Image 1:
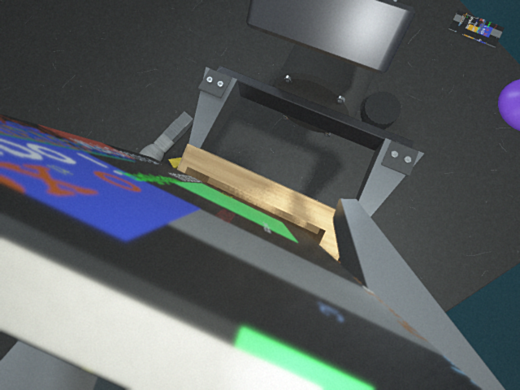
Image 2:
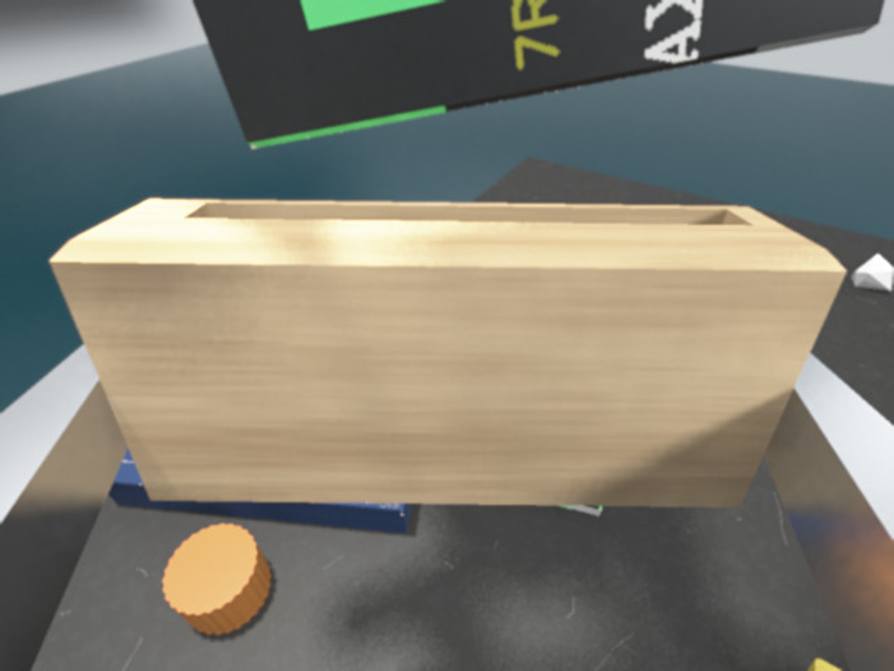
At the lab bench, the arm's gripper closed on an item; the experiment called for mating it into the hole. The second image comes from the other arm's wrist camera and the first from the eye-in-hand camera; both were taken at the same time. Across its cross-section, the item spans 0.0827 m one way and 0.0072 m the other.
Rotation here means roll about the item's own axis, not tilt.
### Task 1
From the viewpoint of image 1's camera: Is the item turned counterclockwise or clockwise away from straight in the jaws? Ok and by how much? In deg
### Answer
Clockwise, 24.5 degrees
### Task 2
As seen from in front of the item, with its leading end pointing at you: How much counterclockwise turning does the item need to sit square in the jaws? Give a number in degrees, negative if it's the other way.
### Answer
-24.5
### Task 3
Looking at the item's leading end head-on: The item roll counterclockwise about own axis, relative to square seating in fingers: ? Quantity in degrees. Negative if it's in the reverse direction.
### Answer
24.5
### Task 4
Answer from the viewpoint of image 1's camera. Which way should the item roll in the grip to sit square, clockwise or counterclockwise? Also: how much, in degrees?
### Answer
Counterclockwise, 24.5 degrees
